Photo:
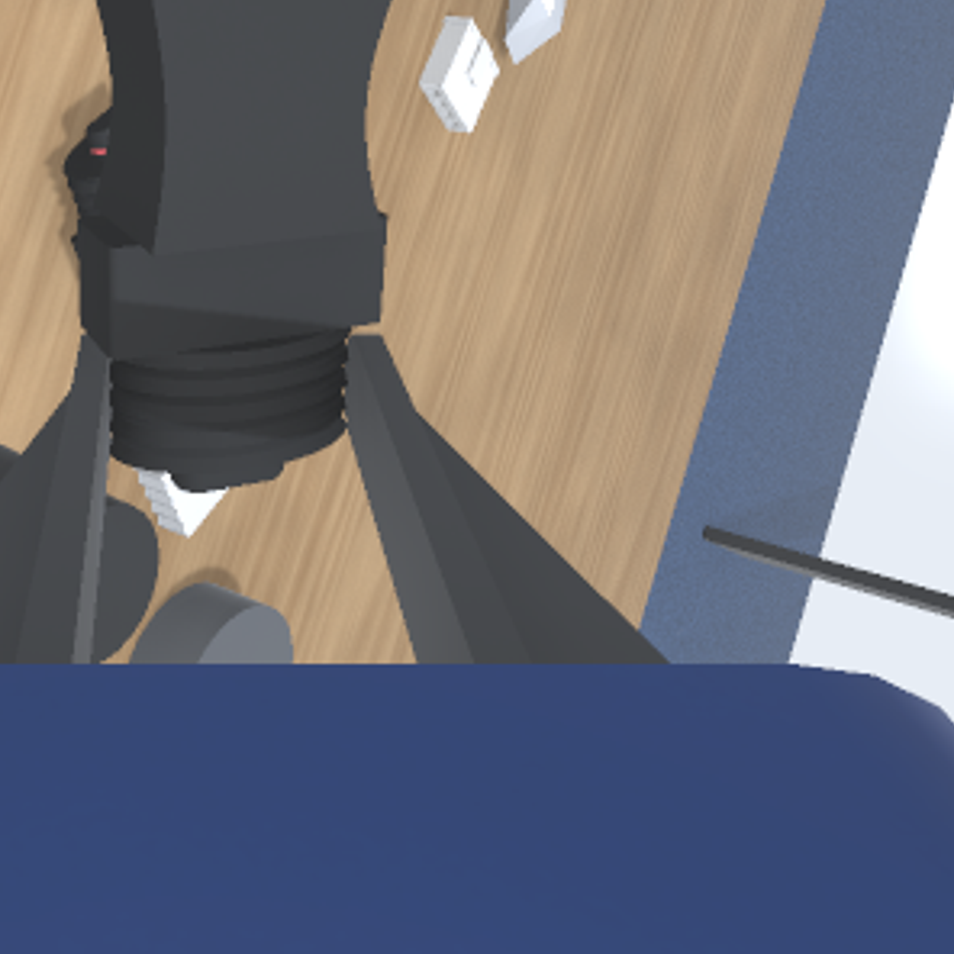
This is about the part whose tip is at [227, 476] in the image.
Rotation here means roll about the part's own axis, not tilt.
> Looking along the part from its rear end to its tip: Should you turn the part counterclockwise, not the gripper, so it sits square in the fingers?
no
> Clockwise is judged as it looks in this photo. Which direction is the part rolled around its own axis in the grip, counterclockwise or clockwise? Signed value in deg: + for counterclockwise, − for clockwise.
20.8
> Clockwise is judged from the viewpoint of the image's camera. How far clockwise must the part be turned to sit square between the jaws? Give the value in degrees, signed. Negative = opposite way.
20.8
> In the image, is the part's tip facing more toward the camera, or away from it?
away
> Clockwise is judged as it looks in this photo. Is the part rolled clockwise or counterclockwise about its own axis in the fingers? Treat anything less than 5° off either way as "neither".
counterclockwise
